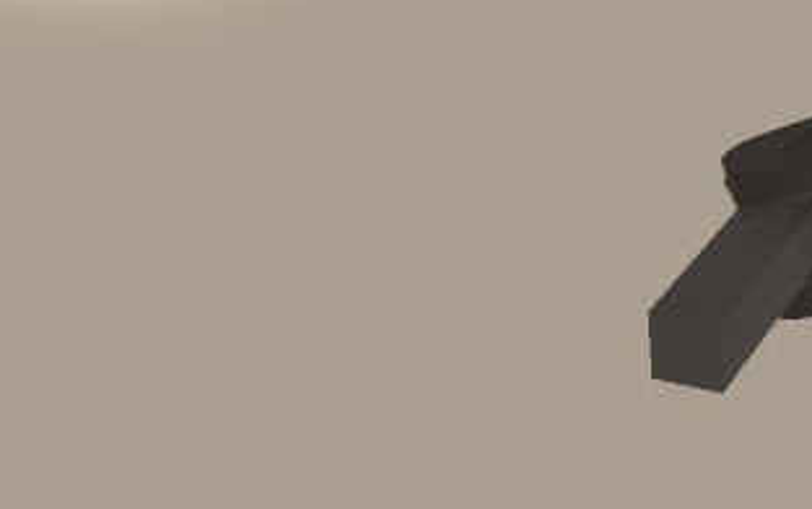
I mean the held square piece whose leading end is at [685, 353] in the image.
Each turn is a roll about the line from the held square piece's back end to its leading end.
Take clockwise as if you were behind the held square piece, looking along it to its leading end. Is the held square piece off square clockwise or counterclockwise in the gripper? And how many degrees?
counterclockwise, 14.7°
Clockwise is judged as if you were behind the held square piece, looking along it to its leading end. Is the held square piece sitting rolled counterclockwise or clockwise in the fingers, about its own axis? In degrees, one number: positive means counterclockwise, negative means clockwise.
14.7
